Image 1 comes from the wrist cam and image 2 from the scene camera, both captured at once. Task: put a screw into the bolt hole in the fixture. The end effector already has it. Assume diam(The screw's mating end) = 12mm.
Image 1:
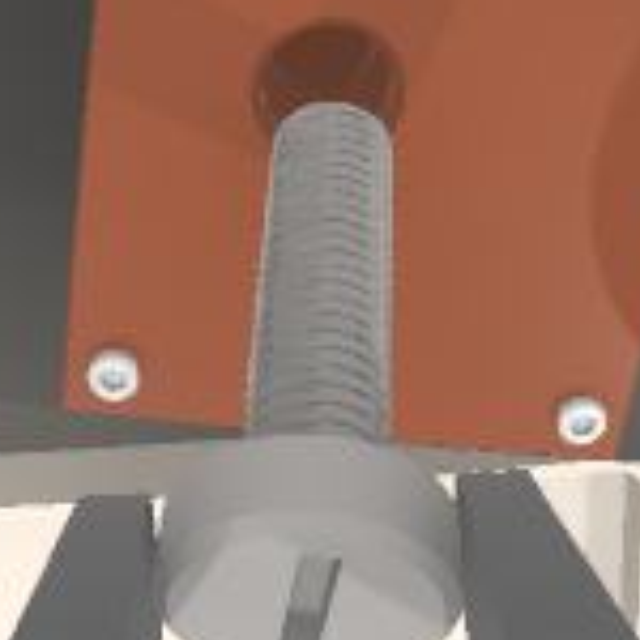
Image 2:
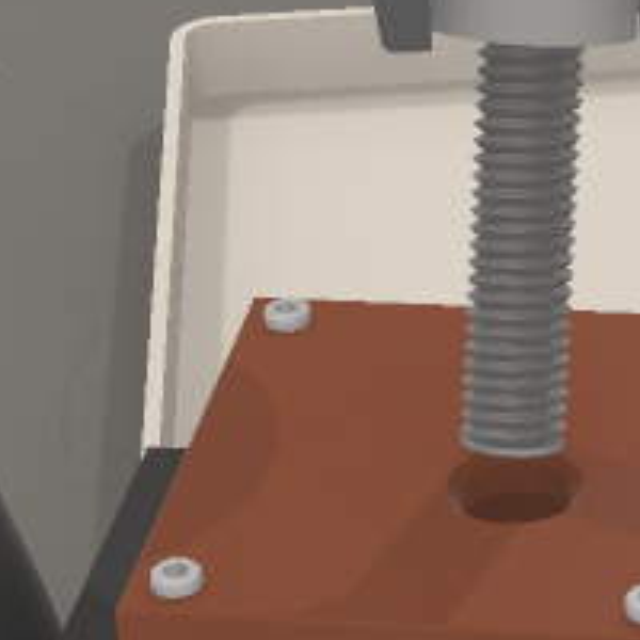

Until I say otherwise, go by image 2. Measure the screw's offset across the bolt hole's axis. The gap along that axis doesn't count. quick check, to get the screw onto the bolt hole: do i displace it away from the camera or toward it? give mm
toward the camera, 5.0 mm
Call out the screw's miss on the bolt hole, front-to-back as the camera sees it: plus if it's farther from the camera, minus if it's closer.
+5.0 mm
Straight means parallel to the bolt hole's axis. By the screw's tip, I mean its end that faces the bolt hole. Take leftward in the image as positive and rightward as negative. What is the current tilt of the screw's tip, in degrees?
6°
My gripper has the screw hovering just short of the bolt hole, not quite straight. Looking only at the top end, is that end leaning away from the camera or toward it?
Away from the camera.
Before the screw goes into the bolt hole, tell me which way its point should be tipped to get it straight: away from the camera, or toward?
Away
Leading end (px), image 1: (332, 146)
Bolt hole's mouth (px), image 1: (328, 91)
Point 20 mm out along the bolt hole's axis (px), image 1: (339, 166)
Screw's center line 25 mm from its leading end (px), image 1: (322, 329)
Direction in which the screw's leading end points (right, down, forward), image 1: [0.03, -0.64, 0.77]
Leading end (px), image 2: (512, 445)
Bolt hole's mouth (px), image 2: (515, 485)
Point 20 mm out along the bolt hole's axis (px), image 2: (507, 330)
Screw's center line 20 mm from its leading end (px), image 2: (520, 270)
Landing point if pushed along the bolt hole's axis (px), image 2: (513, 462)
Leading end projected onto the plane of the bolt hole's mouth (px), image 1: (331, 138)
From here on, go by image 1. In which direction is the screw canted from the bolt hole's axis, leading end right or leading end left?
Right
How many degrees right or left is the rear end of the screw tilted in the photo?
7° left.
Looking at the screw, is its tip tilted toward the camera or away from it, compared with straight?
toward
